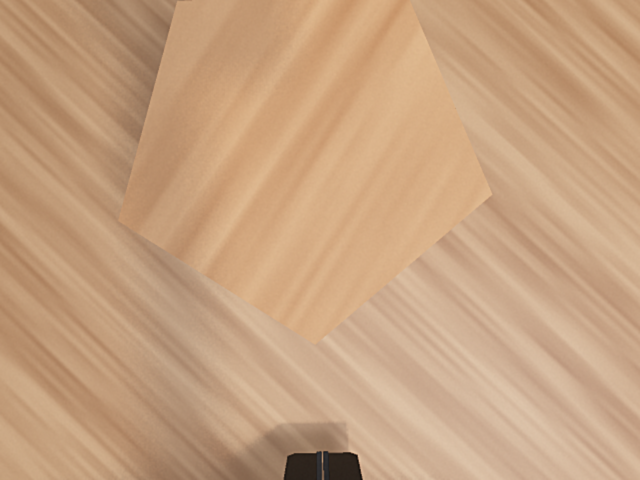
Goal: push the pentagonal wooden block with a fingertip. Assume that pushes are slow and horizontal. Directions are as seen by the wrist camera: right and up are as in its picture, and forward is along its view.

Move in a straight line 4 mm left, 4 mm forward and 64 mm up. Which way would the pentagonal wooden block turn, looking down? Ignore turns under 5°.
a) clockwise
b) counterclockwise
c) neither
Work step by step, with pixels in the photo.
The push goes from [322, 461] to [303, 189].
In the photo, it goes mostly up.
The center of mass is at [303, 161].
The push's line passes through the center of mass.
Pushing up, through the center of mass, slides it with almost no turn.
Answer: c

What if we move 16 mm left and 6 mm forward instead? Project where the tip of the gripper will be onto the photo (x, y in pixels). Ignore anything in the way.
[255, 451]

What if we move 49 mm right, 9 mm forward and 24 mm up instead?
[518, 352]
